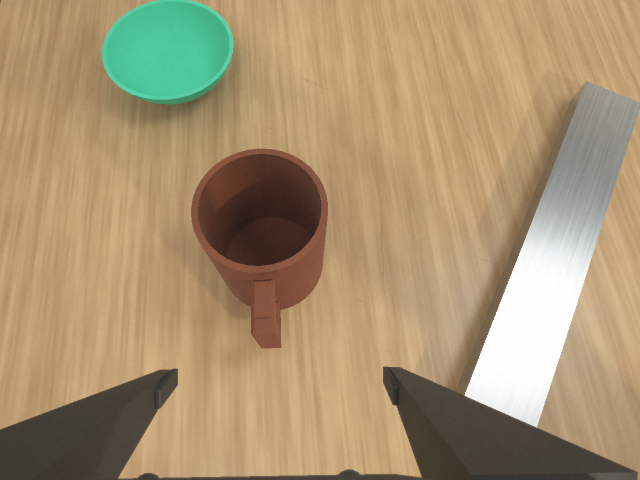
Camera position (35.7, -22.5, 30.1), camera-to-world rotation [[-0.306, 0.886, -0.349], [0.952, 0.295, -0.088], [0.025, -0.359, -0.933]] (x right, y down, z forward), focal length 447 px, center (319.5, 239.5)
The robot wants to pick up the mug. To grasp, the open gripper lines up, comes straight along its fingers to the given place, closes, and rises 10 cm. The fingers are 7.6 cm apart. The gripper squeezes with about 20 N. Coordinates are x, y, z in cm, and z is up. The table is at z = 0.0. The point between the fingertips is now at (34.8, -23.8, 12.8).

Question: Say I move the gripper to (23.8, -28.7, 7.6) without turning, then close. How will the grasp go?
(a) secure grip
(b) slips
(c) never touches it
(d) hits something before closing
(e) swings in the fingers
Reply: b

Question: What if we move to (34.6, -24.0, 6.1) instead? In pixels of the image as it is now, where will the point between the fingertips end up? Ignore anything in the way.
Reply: (285, 380)

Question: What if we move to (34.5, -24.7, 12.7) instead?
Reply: (262, 360)

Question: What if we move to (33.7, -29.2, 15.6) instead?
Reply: (135, 283)

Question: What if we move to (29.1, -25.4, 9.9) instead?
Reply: (293, 252)
